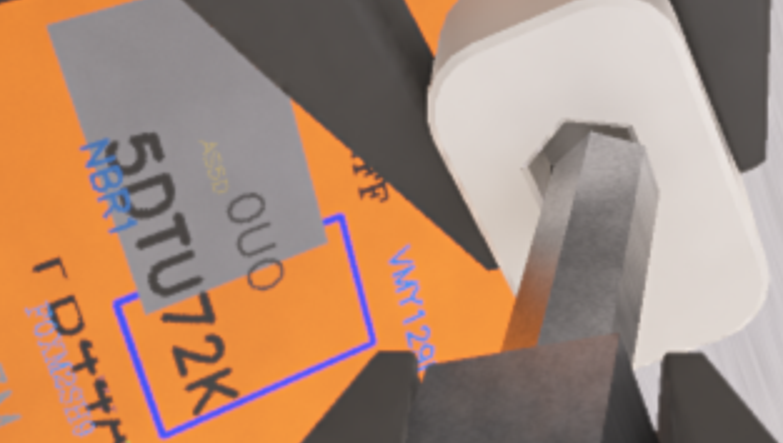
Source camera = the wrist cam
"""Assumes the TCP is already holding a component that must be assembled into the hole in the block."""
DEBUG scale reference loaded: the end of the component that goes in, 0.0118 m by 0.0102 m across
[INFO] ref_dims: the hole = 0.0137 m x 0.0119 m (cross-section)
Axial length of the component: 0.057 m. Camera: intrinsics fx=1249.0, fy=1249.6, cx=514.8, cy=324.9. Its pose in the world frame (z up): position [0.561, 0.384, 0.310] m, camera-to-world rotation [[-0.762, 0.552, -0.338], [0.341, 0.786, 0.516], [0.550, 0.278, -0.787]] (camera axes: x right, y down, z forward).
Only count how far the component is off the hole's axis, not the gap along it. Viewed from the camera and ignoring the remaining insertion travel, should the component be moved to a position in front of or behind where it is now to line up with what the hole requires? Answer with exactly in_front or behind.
behind
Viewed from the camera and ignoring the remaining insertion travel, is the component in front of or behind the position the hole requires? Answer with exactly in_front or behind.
in_front
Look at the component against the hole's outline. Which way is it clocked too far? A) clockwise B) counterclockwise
A
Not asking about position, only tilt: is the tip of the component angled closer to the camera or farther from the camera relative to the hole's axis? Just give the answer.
closer
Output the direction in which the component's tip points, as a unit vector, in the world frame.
[-0.73, -0.02, -0.69]
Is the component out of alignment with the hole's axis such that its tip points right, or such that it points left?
right
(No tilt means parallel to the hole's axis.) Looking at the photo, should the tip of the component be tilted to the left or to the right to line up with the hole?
To the left.
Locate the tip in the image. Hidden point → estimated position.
[607, 175]
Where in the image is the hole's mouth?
[588, 175]
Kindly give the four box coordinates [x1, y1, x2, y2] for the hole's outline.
[530, 124, 646, 224]
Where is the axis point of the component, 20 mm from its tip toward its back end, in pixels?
[583, 283]
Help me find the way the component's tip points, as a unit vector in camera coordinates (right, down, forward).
[0.17, -0.61, 0.77]
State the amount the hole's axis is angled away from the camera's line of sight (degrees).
27
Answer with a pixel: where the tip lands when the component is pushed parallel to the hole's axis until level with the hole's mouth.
[606, 164]
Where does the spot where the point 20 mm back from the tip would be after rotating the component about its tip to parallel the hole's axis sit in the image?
[616, 271]
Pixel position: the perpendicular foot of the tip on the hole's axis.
[589, 187]
